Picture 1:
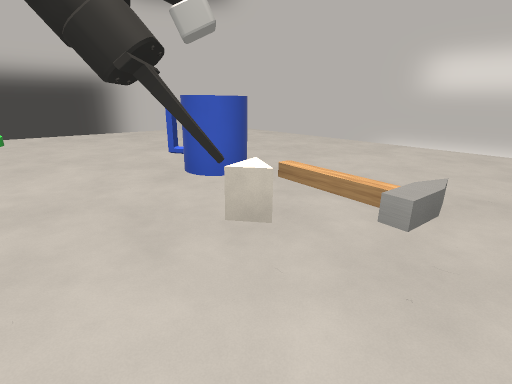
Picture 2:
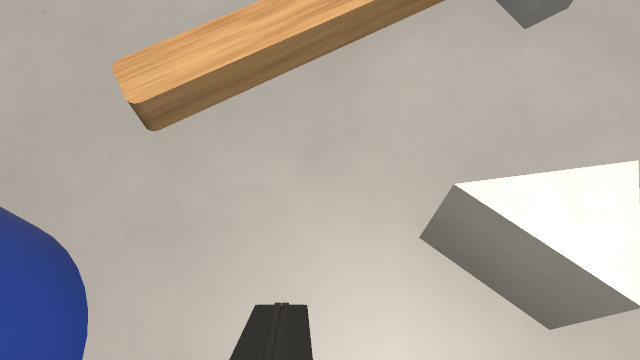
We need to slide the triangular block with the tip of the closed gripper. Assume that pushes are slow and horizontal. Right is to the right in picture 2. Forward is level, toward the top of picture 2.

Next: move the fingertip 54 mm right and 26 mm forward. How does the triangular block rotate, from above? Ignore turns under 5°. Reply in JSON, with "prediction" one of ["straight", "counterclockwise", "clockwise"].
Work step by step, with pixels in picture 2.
The push goes from (282, 315) to (486, 214).
In picture 2, it goes mostly right.
The center of mass is at (536, 240). Projected to the push's height, it's at (553, 228).
The push's line passes above the center of mass.
Pushing right, above the center of mass, turns it clockwise.
Answer: {"prediction": "clockwise"}
